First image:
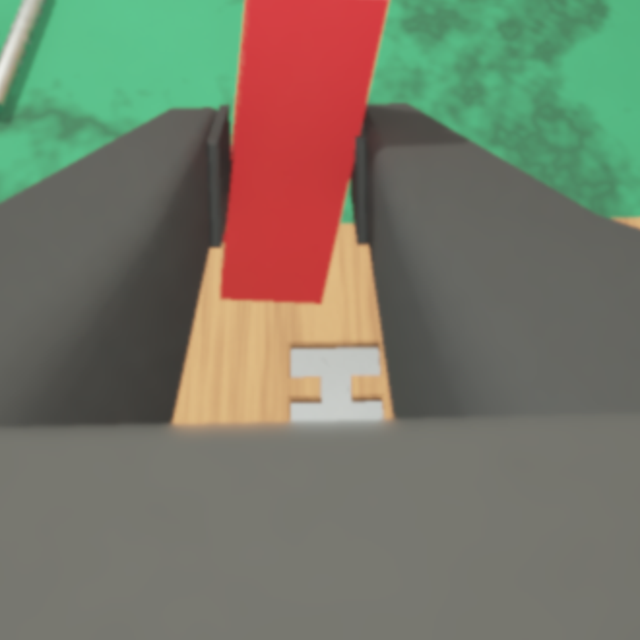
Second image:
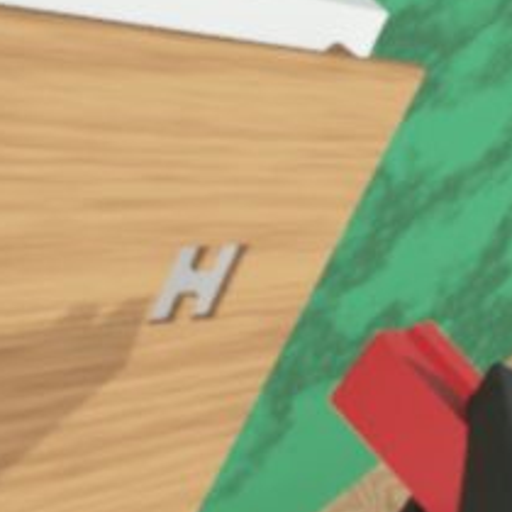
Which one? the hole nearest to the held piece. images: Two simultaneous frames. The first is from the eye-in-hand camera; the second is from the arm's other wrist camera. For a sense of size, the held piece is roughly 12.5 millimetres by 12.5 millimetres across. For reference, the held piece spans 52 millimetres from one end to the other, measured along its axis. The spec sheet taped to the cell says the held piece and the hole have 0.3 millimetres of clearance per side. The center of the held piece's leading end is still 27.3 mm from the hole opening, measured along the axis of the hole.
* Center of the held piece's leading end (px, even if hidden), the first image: (271,260)
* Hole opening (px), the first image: (336,385)
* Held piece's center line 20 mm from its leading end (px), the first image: (286,161)
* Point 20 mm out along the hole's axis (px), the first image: (336,316)
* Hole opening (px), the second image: (199,286)
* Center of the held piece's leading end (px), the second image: (377,357)
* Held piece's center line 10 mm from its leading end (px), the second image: (427,411)
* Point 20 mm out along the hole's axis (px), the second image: (296,375)
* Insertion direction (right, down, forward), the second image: [-0.71, -0.64, 0.28]
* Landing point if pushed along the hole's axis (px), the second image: (242,235)
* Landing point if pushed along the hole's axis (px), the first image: (278,361)
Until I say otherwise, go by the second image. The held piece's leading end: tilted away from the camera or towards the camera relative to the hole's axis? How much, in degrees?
6° towards
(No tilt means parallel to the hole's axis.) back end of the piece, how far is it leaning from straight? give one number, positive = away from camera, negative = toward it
+6°
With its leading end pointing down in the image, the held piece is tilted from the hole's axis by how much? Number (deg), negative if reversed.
-5
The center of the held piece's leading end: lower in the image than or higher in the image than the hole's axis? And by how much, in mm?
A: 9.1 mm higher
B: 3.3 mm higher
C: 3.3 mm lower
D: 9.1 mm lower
A
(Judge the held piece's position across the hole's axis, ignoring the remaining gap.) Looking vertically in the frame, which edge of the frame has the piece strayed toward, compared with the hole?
The top edge
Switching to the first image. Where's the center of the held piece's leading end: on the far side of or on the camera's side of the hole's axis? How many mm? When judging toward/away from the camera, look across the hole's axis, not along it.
4.1 mm to the far side
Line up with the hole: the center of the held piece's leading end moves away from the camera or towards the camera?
Towards
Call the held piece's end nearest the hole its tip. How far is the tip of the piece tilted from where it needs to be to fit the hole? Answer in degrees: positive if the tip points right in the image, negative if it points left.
-7°
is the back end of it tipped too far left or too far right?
right
